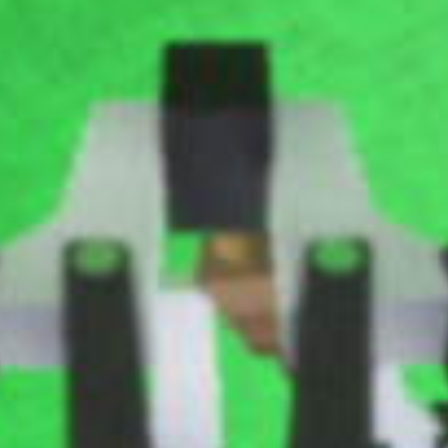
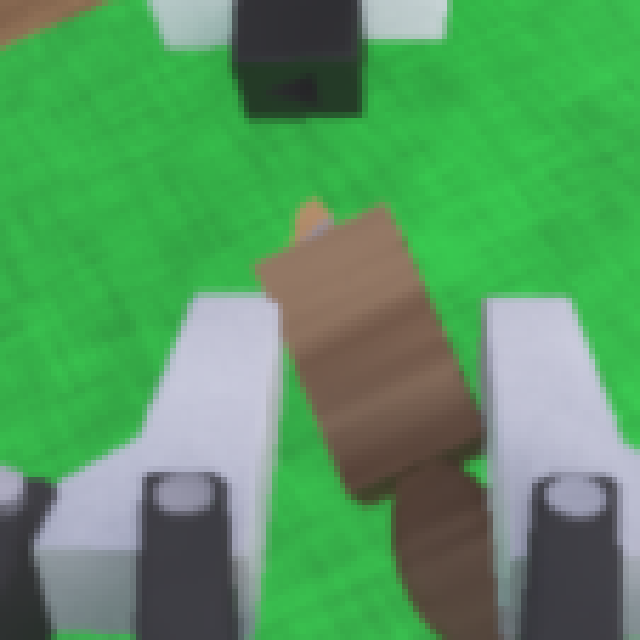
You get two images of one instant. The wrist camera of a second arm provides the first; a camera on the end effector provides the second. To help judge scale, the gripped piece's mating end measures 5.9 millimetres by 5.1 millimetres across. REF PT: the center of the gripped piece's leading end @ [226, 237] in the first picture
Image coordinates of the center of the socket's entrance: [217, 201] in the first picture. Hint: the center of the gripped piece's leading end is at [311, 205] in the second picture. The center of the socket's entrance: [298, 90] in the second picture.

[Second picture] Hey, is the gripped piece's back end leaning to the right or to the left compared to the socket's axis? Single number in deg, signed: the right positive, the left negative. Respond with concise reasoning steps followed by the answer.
Tip at [311, 205]
30 mm back along its center line: [420, 463]
If it were straight, that would be at [301, 484]
The difference has a component of 118.2 px to the right
At about 10.59 px/mm, that's 118.2 / 10.59 = 11.2 mm
Its back end leans asin(11.2 / 30) = 22° that way, so its tip points to the left
Answer: 22
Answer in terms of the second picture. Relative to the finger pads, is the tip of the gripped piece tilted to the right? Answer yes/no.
No
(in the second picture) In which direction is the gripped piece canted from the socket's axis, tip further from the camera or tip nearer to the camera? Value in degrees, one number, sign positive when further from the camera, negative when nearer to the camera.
2
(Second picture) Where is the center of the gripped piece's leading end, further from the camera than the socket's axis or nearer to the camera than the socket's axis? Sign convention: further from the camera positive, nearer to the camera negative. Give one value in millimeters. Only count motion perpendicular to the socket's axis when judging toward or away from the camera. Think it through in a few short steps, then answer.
The second picture: tip at [311, 205], socket at [298, 90]
The first picture: tip at [226, 237], socket at [217, 201]
Let g be the gap along the axis, d the offset away from the second picture's camera, and s the offset to the right in the second picture
s ≈ 1.8 mm
In the second picture it looks 11.8 mm out along the axis: 0.84 g + 0.54 d = 11.8
In the first picture it looks 5.3 mm out along the axis: 0.64 g - 0.76 d - 0.11 s = 5.3
Solving: g = 12.1 mm, d = 3.0 mm
Answer: 3.0
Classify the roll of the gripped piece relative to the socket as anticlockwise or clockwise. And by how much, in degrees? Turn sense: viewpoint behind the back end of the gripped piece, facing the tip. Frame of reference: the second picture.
Can't tell exactly from this view: somewhere between 4° clockwise and 27° anticlockwise. A closer look or another angle would help.
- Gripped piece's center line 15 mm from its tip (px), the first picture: [261, 288]
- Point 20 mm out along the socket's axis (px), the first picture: [217, 284]
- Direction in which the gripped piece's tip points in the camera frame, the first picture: [-0.37, -0.68, -0.63]
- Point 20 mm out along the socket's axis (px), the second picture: [290, 259]
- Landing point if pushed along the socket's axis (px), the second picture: [315, 106]
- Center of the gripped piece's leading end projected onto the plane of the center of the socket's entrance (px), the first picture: [226, 183]
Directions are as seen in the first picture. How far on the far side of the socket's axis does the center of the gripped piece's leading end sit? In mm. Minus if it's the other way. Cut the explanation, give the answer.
3.2
